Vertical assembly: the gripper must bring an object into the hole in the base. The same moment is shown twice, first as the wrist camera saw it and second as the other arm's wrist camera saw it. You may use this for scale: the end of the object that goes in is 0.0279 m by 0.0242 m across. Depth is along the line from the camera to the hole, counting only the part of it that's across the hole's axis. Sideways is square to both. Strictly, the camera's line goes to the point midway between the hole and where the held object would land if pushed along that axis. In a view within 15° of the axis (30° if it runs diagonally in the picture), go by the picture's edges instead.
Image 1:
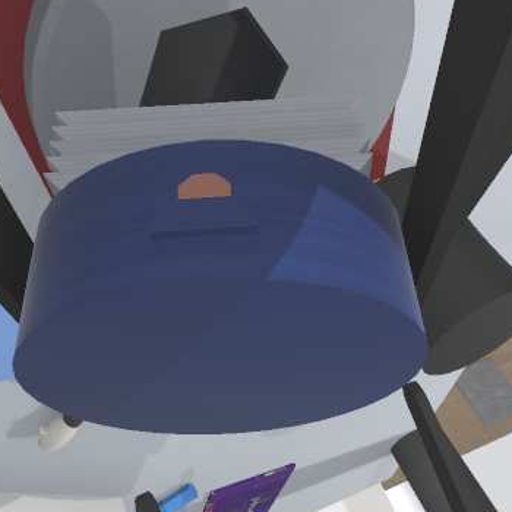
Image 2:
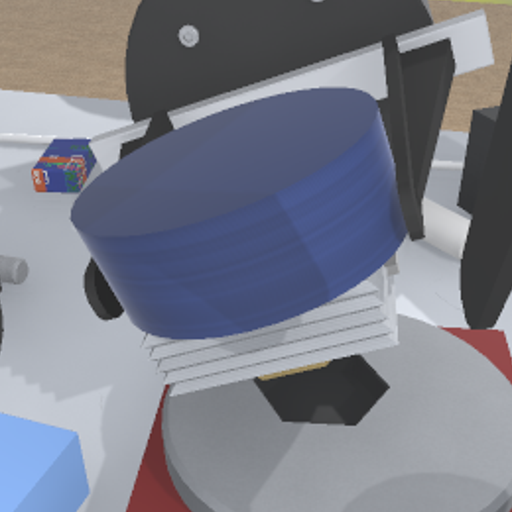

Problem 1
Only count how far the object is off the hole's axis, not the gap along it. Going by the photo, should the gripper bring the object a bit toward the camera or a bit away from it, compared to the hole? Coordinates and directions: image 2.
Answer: A bit away from the camera, 4.1 mm.
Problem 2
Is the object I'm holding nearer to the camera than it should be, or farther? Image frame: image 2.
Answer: It's nearer than it should be.
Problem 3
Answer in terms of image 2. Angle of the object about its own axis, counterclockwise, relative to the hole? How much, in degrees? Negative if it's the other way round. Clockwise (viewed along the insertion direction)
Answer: -1
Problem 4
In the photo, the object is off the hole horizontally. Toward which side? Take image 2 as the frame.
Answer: The left side
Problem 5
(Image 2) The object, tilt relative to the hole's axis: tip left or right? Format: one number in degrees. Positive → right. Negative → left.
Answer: 21
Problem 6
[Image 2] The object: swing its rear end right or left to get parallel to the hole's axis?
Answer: right
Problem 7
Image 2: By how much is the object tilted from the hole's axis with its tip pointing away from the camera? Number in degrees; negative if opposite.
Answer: 1
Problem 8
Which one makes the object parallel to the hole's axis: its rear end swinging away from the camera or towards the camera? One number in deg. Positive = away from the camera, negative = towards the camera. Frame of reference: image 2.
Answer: 1
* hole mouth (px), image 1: (215, 89)
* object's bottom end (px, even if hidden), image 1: (221, 166)
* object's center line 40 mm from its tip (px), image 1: (226, 362)
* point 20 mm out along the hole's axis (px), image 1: (256, 153)
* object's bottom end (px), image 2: (297, 337)
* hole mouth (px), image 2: (321, 383)
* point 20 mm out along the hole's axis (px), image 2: (325, 309)
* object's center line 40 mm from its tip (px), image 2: (223, 167)
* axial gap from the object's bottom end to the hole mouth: 1.55 cm
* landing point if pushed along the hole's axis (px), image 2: (296, 394)
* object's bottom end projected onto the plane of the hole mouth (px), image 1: (192, 116)
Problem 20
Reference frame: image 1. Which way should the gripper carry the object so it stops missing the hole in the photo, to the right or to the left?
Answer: It should carry it to the right.
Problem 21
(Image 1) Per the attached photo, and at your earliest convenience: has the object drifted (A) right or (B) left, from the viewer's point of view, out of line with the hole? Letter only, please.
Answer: B
